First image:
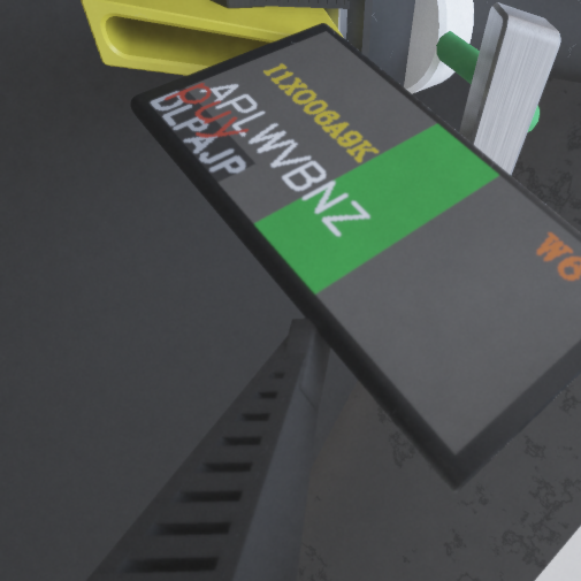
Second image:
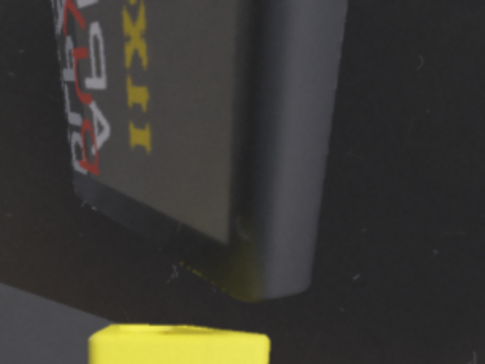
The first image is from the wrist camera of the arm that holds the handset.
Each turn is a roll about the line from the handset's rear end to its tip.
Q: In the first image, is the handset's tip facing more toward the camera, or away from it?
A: away
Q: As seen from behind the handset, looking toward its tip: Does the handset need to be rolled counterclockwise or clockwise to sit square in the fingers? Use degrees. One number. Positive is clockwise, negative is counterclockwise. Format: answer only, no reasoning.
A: -5
